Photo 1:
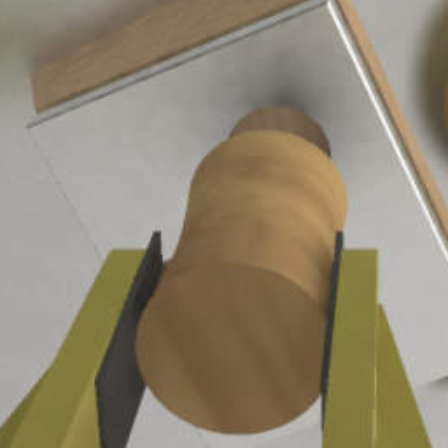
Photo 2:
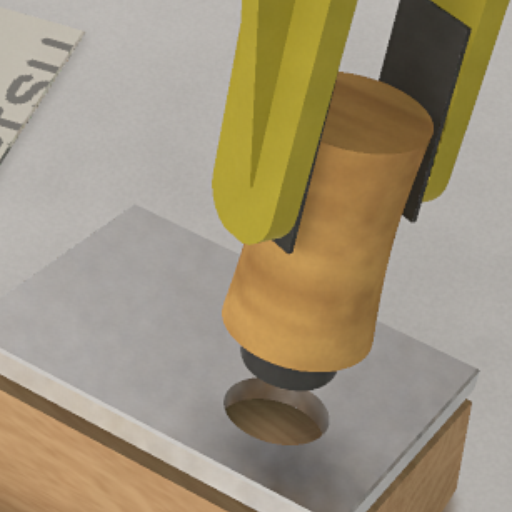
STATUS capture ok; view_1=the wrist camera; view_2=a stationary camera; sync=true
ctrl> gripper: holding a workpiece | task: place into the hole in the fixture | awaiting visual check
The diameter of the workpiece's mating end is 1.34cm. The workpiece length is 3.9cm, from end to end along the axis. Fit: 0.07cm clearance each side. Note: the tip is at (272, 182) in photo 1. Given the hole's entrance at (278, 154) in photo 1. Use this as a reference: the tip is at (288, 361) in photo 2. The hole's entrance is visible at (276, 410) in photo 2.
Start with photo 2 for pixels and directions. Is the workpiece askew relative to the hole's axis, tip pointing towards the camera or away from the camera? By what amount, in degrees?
0°
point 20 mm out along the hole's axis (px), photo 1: (263, 223)
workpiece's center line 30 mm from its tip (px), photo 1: (245, 303)
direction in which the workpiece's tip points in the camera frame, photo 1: [0.00, -0.30, 0.95]
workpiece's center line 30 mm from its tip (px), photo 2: (337, 172)
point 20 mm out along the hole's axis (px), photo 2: (307, 291)
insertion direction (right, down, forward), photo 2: [-0.18, 0.83, 0.53]
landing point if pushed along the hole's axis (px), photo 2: (275, 410)
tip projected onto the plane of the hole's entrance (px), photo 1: (278, 155)
